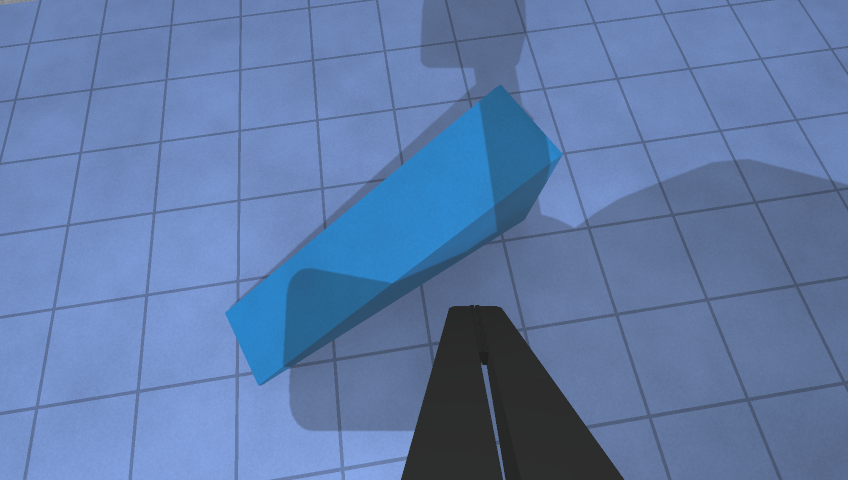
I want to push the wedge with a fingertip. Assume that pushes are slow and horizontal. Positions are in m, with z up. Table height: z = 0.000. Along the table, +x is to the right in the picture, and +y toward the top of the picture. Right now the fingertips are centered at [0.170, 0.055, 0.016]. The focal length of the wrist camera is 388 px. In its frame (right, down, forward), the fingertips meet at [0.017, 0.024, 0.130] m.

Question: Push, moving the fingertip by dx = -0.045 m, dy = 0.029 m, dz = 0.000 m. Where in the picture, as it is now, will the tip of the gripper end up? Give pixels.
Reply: [346, 231]

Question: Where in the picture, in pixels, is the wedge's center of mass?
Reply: [417, 227]

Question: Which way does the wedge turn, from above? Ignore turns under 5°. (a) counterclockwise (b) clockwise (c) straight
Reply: b

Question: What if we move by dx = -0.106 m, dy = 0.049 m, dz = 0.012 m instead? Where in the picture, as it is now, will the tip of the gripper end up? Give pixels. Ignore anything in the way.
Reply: [170, 166]

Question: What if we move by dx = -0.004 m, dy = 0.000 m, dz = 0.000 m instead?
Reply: [463, 311]

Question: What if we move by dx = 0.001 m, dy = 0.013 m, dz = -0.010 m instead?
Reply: [472, 280]
